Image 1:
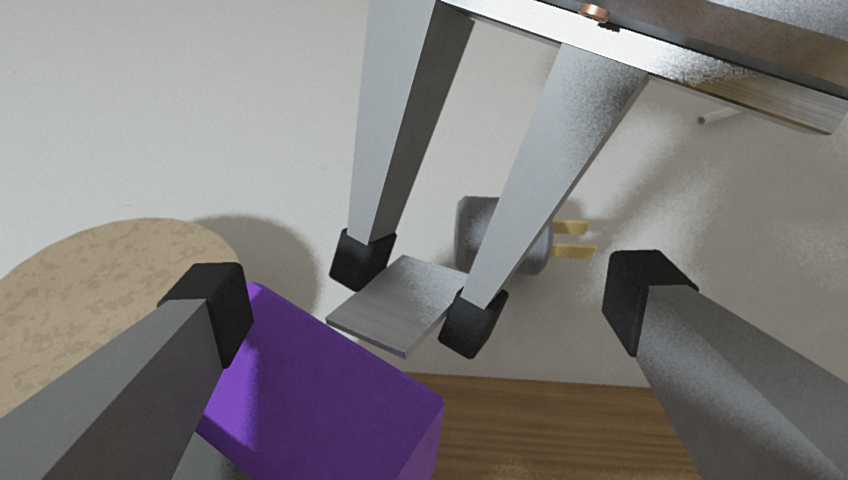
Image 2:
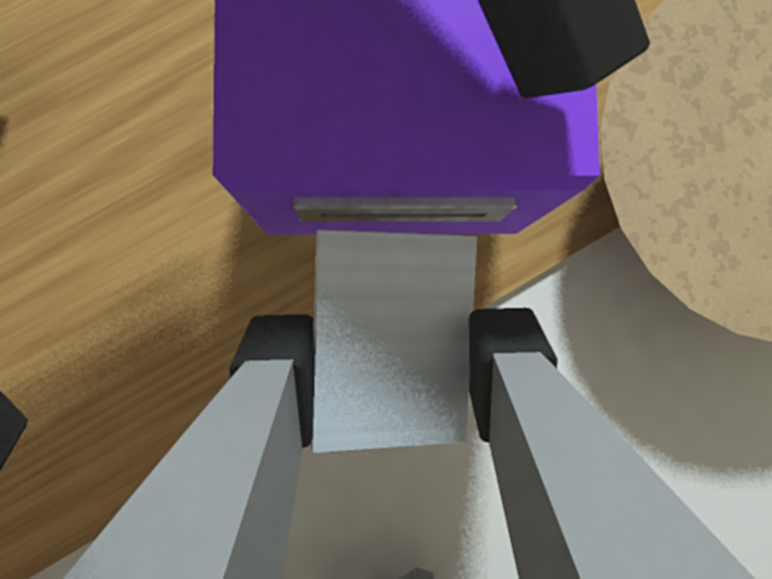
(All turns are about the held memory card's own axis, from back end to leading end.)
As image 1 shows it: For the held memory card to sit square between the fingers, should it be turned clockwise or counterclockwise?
Clockwise
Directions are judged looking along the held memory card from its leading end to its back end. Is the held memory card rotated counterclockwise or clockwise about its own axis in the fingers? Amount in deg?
17° counterclockwise
